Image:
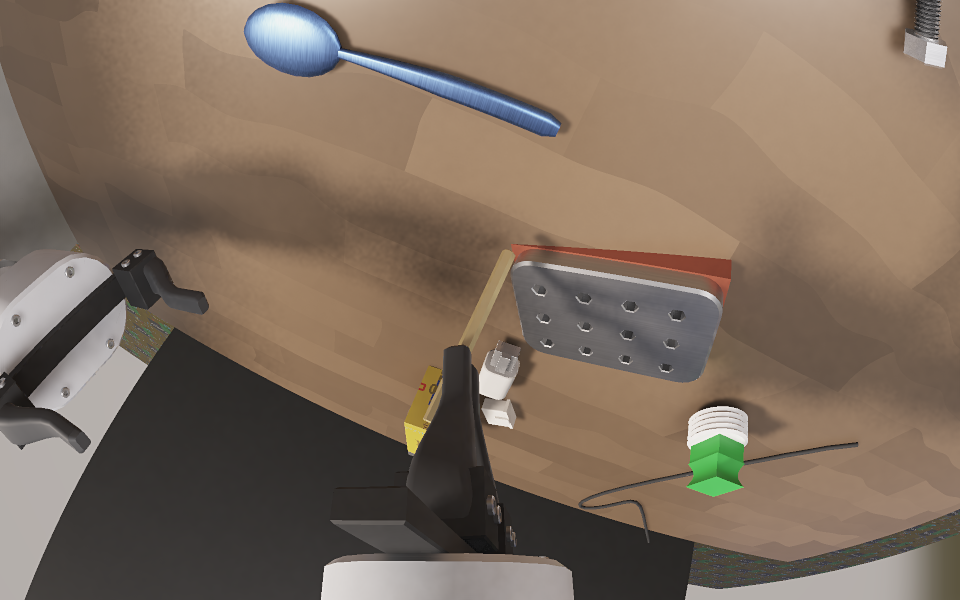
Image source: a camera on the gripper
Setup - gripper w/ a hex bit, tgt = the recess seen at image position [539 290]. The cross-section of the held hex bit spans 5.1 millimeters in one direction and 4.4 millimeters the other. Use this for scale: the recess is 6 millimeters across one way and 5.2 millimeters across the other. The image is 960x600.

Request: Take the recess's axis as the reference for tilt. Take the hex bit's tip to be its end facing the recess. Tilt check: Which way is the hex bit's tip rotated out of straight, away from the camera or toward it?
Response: The tip is rotated 15° toward the camera.
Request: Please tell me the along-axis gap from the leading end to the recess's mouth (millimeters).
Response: 4.1
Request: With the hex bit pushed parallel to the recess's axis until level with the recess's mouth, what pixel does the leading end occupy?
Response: (513, 245)
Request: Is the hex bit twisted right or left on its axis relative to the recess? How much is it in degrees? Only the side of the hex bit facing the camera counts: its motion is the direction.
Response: Can't tell exactly from this view: somewhere between 7 deg right and 36 deg right. I'd look again from closer, or from another side.
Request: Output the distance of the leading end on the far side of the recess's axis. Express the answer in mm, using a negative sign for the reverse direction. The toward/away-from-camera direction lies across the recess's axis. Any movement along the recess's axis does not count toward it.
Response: -16.5
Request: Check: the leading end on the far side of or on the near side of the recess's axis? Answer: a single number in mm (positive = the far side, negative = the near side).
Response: -16.5
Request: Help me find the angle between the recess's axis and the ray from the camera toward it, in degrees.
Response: 51
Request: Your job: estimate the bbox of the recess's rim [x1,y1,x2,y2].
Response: [532, 285, 546, 295]
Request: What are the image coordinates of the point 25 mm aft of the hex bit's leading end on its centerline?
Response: (481, 313)
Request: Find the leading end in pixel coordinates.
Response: (509, 252)
